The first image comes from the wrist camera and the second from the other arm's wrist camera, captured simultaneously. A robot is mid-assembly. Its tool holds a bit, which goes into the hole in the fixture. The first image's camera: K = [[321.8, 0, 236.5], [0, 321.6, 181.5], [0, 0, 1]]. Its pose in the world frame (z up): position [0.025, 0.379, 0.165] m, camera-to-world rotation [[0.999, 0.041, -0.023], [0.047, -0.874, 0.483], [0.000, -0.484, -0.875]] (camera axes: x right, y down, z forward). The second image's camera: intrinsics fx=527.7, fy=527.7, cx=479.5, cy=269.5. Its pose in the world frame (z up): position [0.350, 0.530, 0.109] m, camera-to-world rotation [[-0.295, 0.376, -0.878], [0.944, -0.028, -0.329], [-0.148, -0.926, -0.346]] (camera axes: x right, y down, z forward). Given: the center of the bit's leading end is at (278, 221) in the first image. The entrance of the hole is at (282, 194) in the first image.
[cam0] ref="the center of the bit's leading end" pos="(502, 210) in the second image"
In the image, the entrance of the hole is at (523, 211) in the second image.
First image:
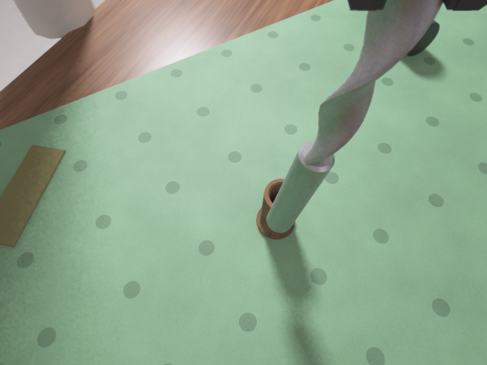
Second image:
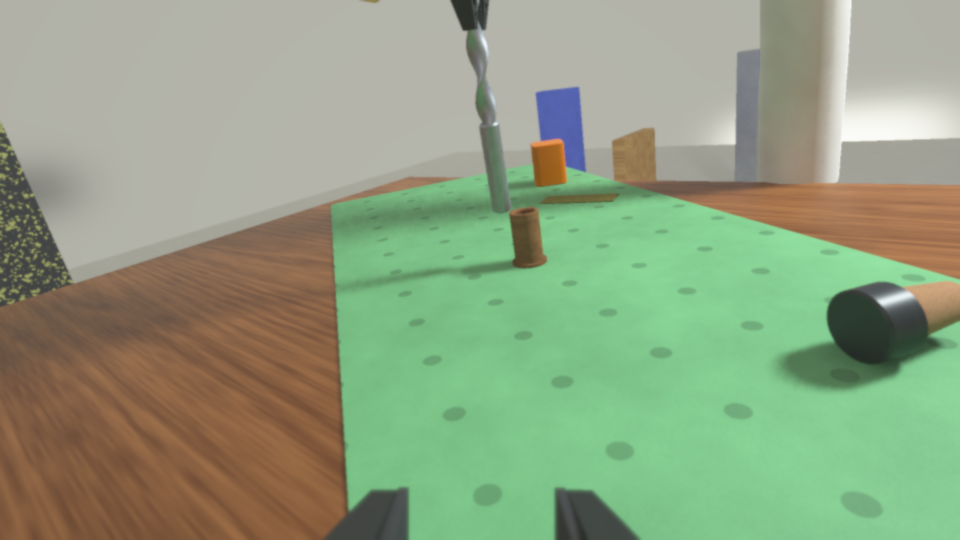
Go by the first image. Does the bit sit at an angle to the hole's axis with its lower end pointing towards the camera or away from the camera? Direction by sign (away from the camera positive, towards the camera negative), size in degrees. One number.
-2.7

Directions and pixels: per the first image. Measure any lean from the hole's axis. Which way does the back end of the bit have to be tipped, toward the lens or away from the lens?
Toward the lens

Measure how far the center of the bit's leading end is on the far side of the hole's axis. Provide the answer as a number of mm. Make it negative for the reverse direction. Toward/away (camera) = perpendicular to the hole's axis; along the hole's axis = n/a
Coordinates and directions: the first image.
-14.4

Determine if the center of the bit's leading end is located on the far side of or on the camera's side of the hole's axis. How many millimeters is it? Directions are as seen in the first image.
14.4 mm to the camera's side

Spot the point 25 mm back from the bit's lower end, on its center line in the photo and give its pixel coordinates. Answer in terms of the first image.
(292, 197)

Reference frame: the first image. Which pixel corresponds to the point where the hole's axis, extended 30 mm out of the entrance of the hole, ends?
(292, 161)

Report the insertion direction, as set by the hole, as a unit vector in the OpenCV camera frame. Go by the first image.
[0.00, 0.48, 0.88]

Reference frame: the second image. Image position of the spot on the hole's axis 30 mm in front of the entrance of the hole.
(517, 162)

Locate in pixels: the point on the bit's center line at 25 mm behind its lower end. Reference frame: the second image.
(496, 172)

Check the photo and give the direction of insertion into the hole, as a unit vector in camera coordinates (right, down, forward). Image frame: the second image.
[0.15, 0.93, 0.35]

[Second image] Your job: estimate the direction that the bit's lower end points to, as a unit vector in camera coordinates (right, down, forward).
[0.16, 0.88, 0.45]

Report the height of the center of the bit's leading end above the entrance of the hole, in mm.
0.7

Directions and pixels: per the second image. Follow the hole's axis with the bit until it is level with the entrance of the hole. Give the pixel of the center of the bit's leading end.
(502, 211)

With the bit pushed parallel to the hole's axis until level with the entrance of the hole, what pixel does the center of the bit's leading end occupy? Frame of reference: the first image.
(278, 222)

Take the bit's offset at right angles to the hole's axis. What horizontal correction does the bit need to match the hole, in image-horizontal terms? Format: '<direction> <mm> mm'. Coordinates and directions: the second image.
right 13.1 mm

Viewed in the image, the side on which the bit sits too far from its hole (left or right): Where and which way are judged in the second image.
Left
